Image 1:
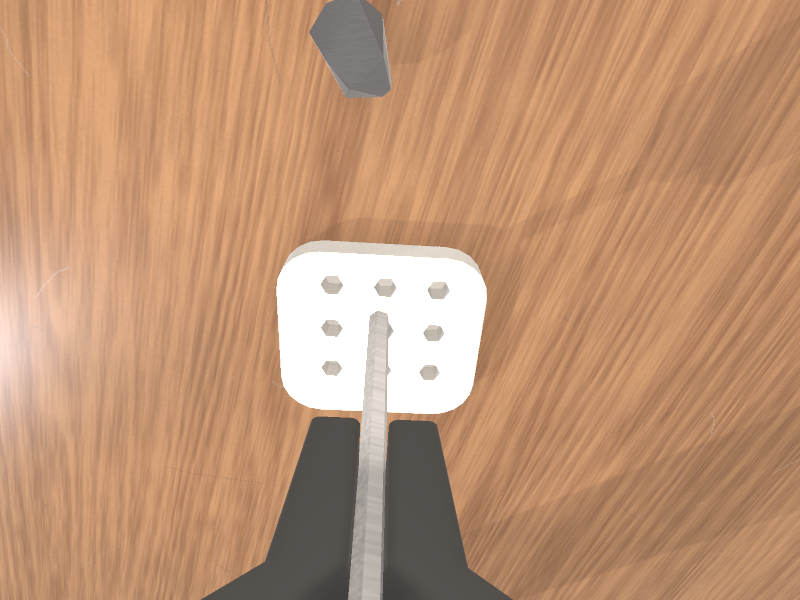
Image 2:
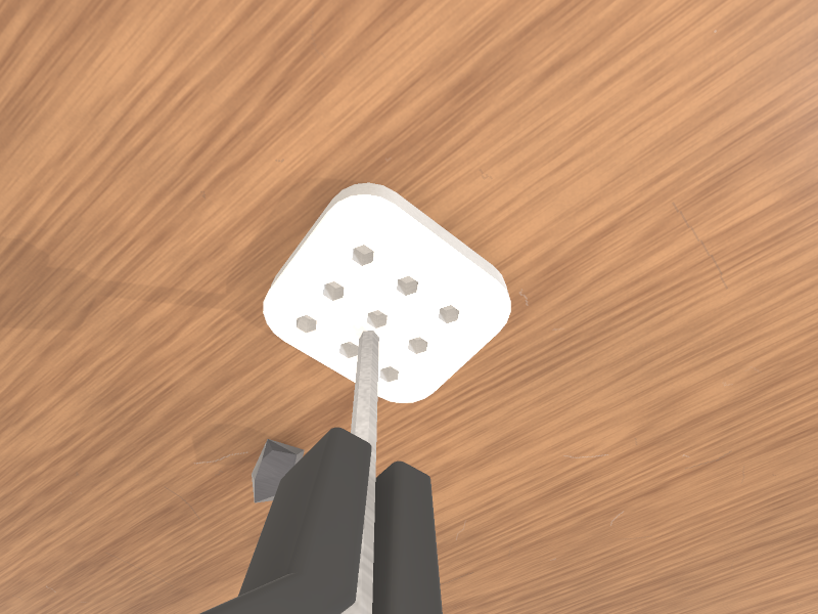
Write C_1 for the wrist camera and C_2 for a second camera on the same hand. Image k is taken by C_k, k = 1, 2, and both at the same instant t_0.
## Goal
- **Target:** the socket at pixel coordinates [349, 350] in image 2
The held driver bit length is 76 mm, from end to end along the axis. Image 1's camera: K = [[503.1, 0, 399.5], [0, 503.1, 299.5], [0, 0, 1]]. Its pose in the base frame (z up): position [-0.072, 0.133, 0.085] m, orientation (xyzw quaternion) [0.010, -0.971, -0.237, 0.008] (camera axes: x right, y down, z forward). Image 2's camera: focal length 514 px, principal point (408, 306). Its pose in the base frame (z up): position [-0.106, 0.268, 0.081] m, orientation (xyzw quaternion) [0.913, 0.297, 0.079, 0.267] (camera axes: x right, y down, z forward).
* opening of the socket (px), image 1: (385, 287)
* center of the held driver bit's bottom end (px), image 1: (379, 318)
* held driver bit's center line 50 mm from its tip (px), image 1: (371, 480)
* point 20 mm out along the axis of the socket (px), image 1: (384, 327)
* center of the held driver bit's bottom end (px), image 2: (369, 337)
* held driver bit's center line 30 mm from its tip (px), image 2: (364, 412)
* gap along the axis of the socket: 0.18 cm
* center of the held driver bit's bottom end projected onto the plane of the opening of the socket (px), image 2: (369, 333)
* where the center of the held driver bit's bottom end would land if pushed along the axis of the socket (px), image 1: (379, 314)

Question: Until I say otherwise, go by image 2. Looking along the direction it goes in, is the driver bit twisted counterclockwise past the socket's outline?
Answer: No.

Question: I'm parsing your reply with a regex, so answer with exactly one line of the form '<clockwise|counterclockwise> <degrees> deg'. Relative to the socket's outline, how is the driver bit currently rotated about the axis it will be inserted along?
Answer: clockwise 18 deg

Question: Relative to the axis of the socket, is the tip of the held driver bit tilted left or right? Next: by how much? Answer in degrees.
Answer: left, 2°

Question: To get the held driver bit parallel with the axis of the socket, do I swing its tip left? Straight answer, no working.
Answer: no

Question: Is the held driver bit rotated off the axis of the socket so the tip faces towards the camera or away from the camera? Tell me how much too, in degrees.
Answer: away, 5°

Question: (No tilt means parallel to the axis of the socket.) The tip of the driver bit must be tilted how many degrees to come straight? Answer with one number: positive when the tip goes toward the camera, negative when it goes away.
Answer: +5°

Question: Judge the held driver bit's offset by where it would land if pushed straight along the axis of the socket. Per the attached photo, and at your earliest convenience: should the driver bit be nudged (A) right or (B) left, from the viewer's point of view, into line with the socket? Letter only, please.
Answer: B

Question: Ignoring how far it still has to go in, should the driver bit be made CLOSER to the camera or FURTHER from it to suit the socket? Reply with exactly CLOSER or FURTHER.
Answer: FURTHER

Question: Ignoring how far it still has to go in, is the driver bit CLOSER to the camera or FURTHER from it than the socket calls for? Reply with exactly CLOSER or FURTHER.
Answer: CLOSER

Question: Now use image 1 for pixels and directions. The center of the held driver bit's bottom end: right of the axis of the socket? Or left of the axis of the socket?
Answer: left
